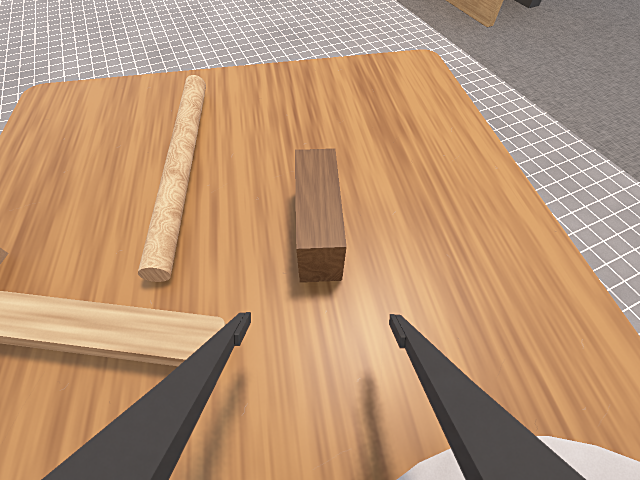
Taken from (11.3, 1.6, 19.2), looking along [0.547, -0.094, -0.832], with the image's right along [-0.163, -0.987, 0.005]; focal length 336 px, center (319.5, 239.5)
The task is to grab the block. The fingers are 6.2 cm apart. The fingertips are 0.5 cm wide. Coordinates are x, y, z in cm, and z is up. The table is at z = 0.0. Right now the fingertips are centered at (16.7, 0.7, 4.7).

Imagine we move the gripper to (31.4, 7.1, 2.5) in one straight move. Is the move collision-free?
No.
